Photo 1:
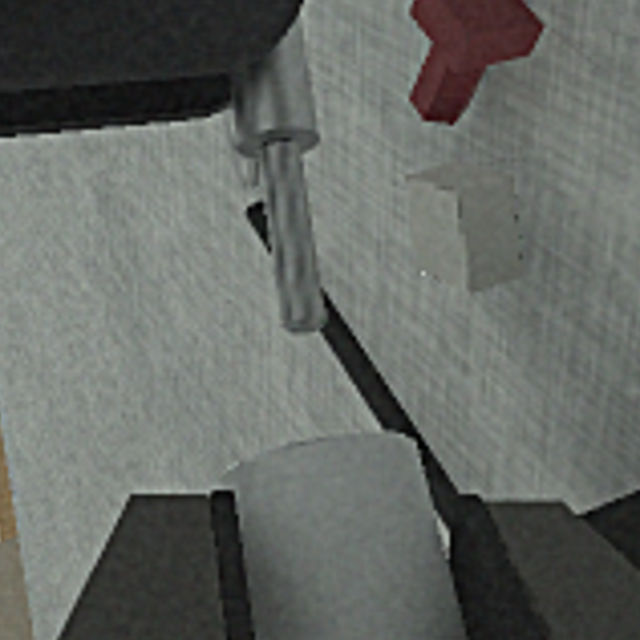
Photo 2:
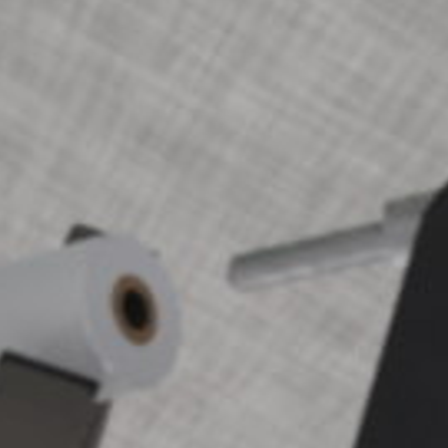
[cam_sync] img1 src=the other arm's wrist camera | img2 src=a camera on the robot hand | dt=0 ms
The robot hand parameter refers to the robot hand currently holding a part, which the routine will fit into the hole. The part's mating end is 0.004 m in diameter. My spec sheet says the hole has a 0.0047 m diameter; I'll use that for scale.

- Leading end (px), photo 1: [304, 330]
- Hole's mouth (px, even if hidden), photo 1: [316, 458]
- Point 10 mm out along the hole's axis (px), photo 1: [291, 345]
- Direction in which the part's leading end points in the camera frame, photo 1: [0.08, 0.92, -0.37]
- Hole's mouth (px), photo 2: [134, 309]
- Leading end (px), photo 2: [233, 275]
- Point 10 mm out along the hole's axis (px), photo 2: [218, 287]
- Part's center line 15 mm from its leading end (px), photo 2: [370, 243]
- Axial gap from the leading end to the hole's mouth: 11 mm
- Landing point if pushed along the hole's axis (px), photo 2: [139, 300]
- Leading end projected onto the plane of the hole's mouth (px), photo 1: [333, 456]
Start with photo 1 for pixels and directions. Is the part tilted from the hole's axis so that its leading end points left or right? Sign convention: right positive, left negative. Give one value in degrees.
-4.8
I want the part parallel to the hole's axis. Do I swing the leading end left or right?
Right
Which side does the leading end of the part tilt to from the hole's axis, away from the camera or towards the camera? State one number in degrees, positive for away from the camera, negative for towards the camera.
+3.1
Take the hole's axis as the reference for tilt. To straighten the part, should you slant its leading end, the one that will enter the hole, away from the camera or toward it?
toward
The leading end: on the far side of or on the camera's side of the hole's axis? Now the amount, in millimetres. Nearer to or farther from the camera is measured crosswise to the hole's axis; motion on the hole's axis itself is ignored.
0 mm
